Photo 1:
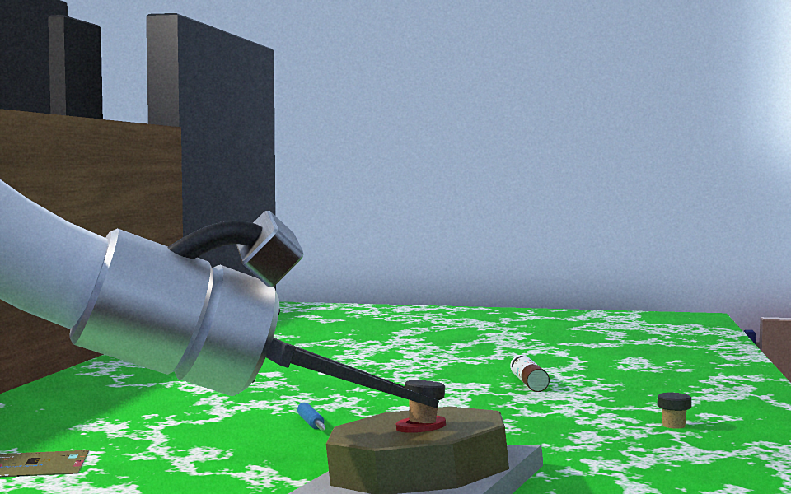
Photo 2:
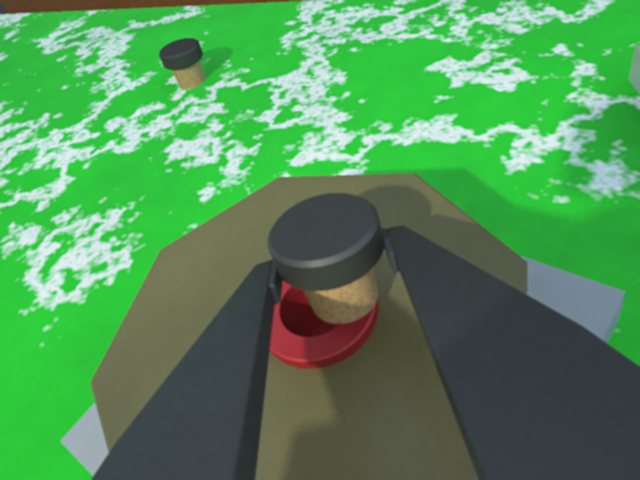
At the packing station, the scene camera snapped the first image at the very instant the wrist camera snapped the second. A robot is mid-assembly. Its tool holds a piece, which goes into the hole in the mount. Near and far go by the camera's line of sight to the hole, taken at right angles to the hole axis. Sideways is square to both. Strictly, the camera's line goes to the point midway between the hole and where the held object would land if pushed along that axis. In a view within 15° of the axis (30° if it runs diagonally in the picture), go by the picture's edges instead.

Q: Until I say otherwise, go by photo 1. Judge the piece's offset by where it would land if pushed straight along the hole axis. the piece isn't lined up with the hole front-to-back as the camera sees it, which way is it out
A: forward, toward the camera
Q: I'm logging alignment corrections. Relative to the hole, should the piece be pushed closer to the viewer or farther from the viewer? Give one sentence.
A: It should be pushed farther from the viewer.
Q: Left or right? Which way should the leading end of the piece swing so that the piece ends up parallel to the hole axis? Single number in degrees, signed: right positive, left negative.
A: 10
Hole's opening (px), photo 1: [420, 420]
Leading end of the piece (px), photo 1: [422, 420]
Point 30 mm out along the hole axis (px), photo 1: [415, 373]
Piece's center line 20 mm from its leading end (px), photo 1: [424, 388]
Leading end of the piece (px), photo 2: [344, 297]
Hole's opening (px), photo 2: [314, 304]
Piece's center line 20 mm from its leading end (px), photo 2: [324, 236]
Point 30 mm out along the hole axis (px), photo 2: [274, 228]
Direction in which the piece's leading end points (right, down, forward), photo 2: [0.25, 0.75, 0.61]
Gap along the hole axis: 1.6 mm
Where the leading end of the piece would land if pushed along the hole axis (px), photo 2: [346, 301]
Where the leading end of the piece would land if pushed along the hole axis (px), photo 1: [422, 423]
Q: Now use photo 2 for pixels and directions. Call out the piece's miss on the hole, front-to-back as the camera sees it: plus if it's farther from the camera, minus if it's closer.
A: -3.6 mm
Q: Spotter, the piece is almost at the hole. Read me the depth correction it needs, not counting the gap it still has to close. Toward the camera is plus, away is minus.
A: -3.6 mm
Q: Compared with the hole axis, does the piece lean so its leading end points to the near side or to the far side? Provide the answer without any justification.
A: Near side
